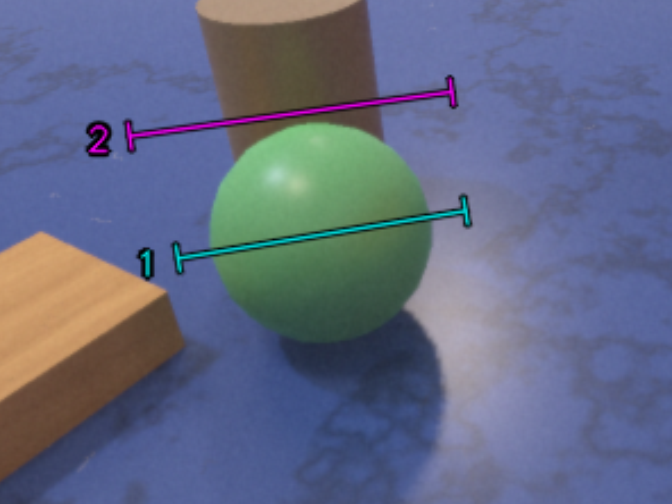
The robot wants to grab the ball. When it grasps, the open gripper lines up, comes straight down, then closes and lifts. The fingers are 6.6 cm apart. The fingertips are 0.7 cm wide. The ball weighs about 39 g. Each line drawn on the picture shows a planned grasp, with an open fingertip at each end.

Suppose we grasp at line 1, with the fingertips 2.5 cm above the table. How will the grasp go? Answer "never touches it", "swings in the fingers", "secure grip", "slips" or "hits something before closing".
secure grip
